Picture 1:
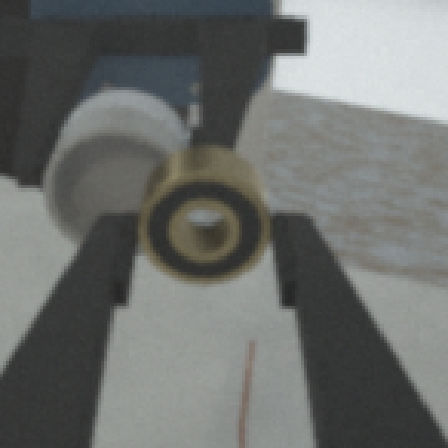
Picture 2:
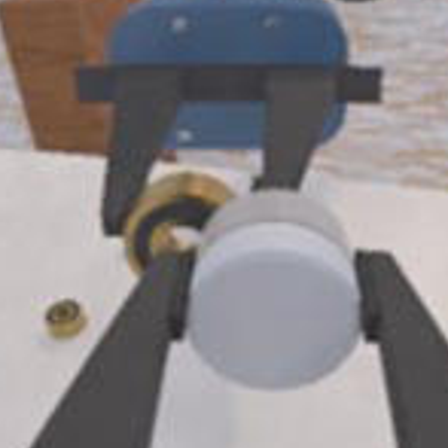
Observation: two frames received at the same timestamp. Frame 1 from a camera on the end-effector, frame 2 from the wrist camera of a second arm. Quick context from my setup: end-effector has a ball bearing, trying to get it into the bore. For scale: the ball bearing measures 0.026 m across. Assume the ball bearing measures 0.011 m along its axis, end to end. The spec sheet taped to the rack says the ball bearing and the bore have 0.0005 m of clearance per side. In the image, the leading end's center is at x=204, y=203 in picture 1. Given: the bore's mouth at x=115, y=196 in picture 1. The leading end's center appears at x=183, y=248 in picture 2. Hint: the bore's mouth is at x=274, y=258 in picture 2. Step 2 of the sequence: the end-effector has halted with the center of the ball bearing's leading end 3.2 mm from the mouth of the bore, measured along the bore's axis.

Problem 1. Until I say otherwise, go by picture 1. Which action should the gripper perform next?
Shift the ball bearing 18.7 mm left and 2.5 mm away from the camera. Then guide it straight in.
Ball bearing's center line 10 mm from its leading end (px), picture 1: x=204, y=229
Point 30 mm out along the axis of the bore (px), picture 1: x=96, y=279
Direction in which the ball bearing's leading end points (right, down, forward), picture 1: [0.01, -0.41, 0.91]
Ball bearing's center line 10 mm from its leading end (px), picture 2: x=189, y=226
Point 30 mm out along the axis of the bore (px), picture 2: x=274, y=194
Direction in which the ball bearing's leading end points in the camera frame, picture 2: [-0.01, 0.44, -0.90]
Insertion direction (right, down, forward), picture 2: [0.00, 0.44, -0.90]
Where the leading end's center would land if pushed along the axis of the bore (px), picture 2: x=182, y=256
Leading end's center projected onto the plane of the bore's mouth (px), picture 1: x=204, y=195
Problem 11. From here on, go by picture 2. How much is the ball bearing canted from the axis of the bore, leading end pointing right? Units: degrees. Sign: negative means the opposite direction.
0
